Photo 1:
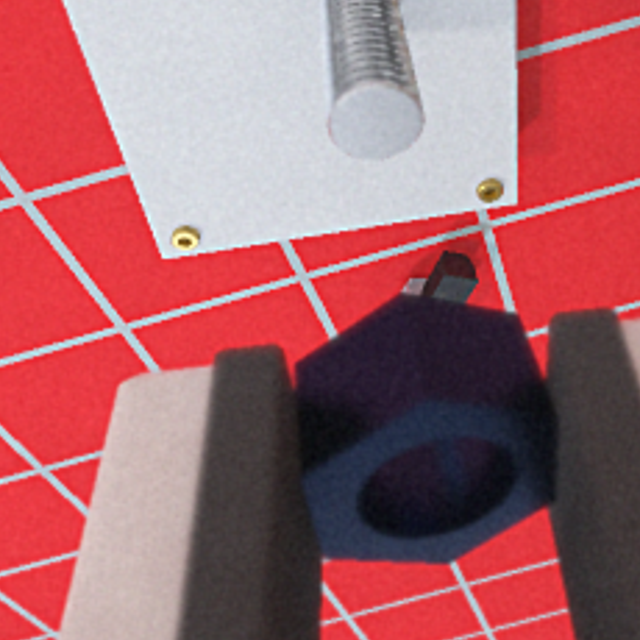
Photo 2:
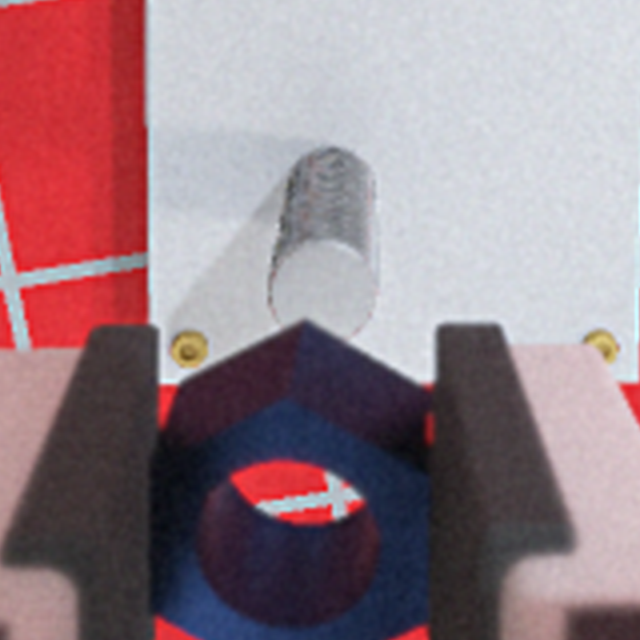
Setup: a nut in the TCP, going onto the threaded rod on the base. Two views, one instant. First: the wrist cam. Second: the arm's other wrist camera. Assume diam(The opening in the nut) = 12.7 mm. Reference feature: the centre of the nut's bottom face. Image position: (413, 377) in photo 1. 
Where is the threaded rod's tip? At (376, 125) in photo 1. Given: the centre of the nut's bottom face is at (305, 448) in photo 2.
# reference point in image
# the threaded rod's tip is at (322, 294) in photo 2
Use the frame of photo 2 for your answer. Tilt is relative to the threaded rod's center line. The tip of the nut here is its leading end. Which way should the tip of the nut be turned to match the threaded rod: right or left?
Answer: Left
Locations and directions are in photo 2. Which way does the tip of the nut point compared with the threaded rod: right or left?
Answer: Right
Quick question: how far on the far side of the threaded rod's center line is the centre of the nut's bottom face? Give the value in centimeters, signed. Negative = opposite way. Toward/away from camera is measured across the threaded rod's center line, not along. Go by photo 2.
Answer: -0.32
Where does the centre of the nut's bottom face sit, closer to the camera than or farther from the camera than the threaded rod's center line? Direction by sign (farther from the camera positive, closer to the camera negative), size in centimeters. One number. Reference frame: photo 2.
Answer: -0.32
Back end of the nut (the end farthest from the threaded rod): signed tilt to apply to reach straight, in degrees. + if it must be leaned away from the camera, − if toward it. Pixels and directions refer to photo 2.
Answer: -3°
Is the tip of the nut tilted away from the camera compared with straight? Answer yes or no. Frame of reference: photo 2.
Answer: no
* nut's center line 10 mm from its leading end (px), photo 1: (438, 487)
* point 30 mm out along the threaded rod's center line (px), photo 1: (407, 340)
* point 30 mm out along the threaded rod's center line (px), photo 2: (306, 476)
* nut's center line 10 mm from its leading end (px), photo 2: (287, 544)
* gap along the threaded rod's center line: 3.14 cm
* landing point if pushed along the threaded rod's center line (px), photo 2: (322, 265)
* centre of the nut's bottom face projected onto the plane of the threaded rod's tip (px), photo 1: (379, 145)
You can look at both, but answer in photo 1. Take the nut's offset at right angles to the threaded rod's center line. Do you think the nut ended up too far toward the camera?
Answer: No
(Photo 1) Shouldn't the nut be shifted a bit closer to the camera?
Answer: Yes
